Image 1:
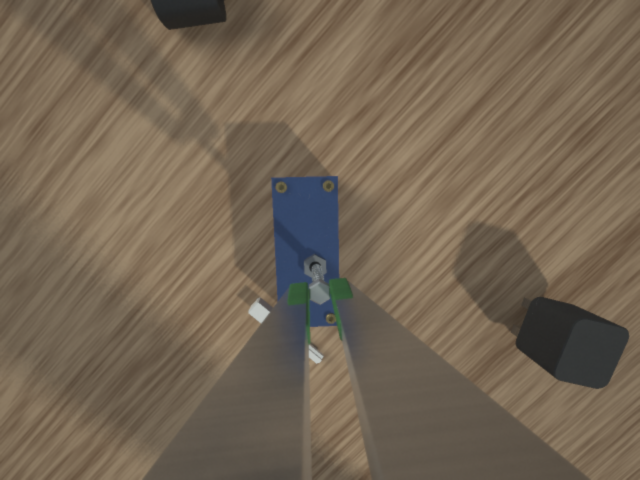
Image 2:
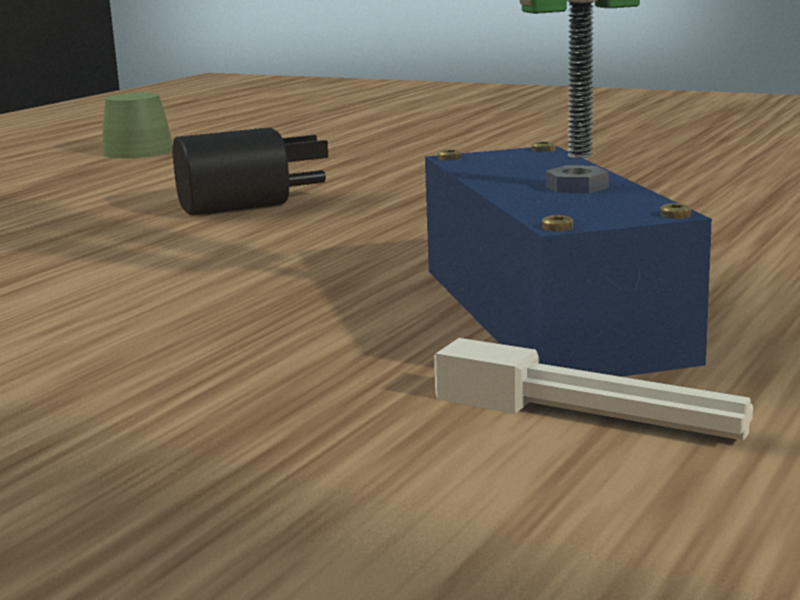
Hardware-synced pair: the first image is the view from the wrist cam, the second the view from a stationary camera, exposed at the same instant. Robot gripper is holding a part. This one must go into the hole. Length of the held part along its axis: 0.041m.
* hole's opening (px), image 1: [315, 267]
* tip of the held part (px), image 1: [316, 269]
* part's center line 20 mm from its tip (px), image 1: [318, 279]
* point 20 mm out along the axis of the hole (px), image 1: [316, 277]
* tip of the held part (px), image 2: [580, 156]
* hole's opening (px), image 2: [577, 171]
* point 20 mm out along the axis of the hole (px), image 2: [577, 85]
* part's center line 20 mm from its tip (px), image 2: [580, 69]
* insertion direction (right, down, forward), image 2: [0.04, 0.95, 0.31]
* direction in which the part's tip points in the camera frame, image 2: [0.04, 0.95, 0.31]
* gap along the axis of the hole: 3.5 mm
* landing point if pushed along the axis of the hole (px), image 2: [580, 170]
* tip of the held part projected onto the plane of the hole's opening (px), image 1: [316, 267]

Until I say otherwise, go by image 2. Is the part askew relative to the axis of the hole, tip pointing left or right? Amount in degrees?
0.0°
